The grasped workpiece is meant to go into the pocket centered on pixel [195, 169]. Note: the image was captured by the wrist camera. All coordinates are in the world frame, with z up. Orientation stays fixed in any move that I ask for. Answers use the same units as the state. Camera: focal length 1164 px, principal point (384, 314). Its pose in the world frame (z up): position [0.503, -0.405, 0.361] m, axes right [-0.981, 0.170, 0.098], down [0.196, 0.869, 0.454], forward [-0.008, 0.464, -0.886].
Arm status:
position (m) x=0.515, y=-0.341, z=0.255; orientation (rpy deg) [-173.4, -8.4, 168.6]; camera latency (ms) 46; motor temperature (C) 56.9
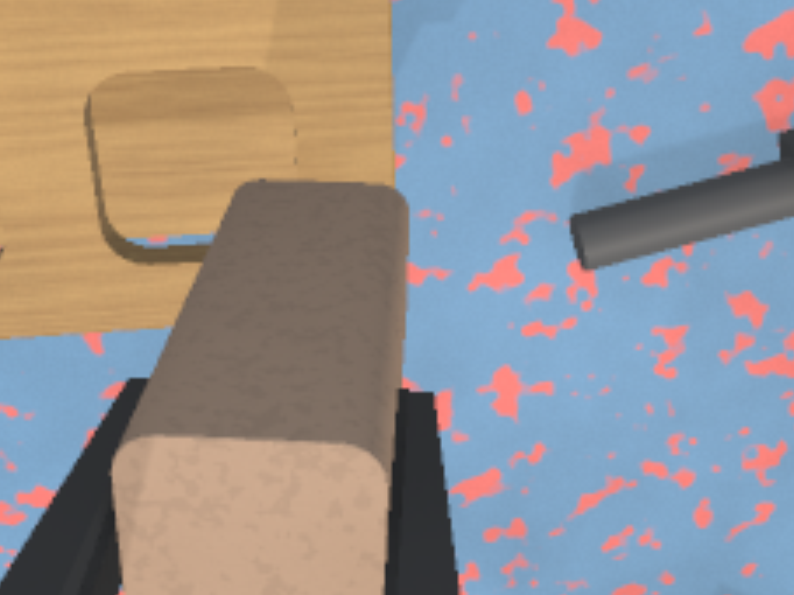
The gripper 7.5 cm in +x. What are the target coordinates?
x=0.590, y=-0.341, z=0.255
